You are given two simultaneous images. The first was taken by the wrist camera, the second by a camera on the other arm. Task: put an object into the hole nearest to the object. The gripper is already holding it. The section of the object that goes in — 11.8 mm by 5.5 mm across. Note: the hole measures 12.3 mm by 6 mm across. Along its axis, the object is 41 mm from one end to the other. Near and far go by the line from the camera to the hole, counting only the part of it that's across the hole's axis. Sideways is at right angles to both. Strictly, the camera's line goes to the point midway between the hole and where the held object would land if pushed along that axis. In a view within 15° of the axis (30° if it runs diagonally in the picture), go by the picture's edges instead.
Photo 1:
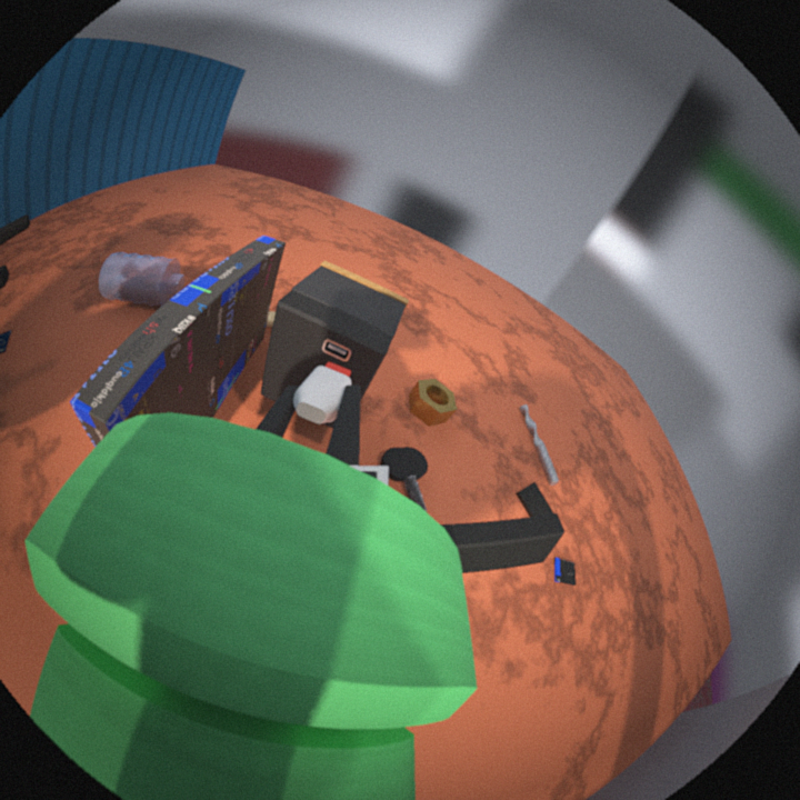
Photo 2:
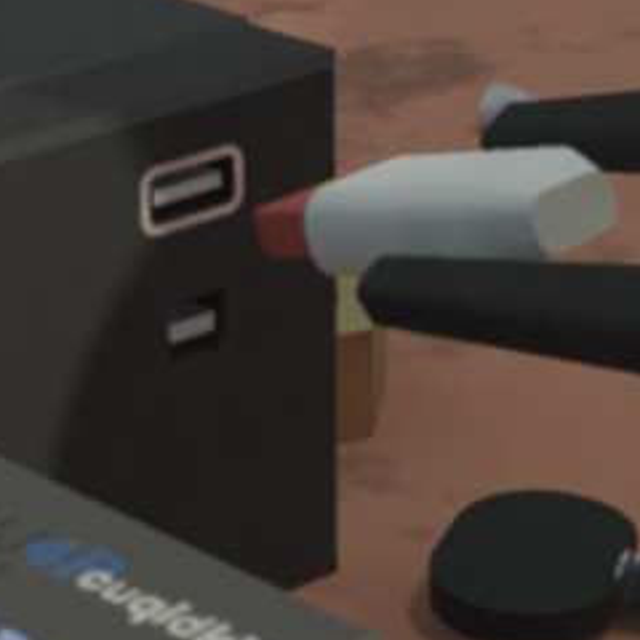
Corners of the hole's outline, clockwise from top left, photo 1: x=327, y=340, x=349, y=351, x=345, y=360, x=323, y=349
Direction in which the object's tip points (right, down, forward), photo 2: [-0.46, -0.01, 0.89]

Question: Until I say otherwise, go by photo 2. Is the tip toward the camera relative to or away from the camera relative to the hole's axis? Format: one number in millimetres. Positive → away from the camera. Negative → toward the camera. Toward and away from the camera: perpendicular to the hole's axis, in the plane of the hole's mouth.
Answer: +5.5
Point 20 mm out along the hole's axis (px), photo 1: x=322, y=374

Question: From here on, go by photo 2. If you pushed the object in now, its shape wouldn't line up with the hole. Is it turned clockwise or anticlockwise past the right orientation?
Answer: It's turned anticlockwise past it.

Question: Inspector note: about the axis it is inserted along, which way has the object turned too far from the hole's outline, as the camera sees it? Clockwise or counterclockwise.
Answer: counterclockwise
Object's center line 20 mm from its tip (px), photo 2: x=421, y=215
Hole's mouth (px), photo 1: x=336, y=350
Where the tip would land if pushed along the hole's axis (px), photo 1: x=345, y=357
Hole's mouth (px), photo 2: x=192, y=190

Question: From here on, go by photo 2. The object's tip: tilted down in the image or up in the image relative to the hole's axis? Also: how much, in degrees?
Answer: 14° down

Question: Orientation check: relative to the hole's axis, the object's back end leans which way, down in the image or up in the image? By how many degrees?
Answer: 14° up
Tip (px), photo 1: x=338, y=371

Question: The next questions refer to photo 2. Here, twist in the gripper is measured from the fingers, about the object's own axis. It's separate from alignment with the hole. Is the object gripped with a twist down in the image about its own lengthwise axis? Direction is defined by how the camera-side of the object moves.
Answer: No
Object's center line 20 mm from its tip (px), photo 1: x=326, y=388
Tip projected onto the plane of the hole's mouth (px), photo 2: x=230, y=191

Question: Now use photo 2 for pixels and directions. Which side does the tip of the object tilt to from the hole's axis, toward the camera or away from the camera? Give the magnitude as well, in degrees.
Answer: 10° away

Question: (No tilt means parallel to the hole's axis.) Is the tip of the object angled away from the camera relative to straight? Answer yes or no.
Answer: yes
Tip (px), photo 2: x=299, y=218
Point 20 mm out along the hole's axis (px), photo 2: x=312, y=238
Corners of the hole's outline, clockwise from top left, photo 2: x=147, y=178, x=234, y=151, x=235, y=202, x=149, y=228
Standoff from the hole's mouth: 11.7 mm
